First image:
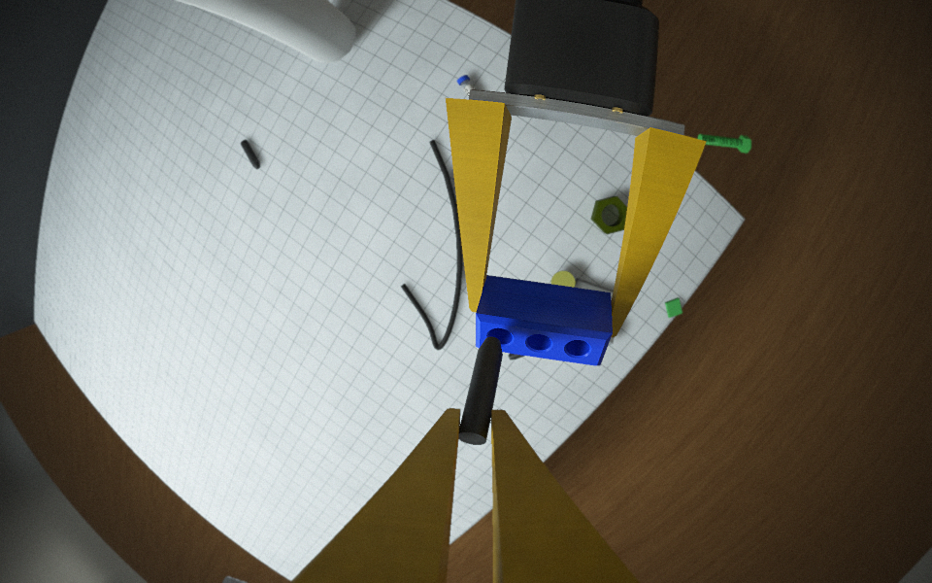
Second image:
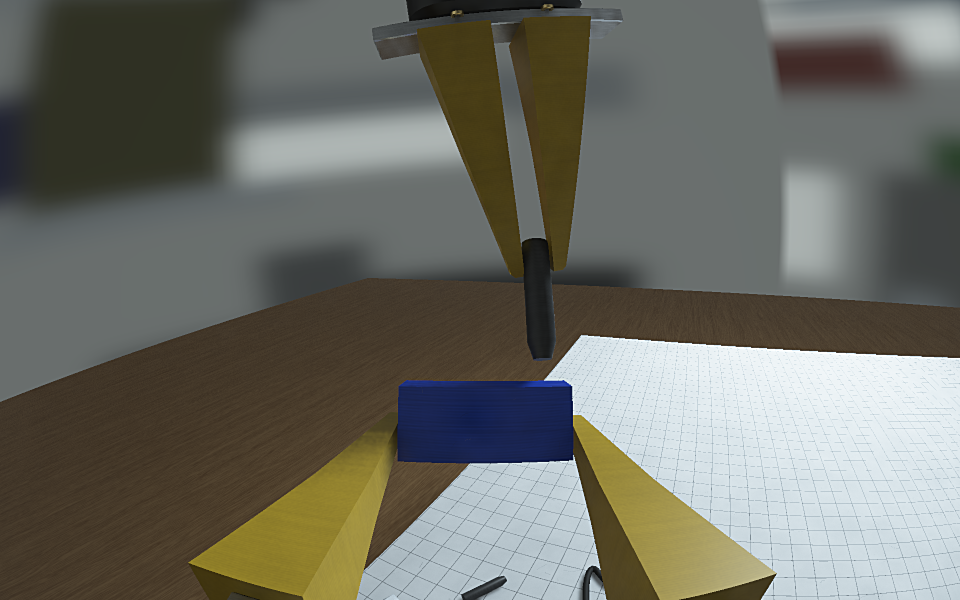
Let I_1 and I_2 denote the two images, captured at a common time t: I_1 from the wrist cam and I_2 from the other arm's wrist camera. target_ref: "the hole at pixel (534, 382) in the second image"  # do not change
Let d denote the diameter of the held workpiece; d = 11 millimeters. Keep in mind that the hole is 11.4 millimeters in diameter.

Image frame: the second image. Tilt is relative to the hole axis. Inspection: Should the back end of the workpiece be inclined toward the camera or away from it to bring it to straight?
The back end should be inclined 2° toward the camera.
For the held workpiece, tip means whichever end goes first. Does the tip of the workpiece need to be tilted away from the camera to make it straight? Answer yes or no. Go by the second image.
yes
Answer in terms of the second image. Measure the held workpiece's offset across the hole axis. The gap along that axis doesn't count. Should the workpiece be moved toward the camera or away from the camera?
away from the camera
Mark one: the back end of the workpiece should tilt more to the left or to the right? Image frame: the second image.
right
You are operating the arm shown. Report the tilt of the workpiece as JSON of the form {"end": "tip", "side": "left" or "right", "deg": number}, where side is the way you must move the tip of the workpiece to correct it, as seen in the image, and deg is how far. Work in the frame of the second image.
{"end": "tip", "side": "left", "deg": 2}
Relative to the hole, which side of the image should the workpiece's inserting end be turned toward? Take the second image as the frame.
Left
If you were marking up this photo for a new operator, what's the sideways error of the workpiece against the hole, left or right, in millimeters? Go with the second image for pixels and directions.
Right, 3.2 mm
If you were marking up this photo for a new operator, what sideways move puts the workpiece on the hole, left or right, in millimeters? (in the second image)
Left, 3.2 mm
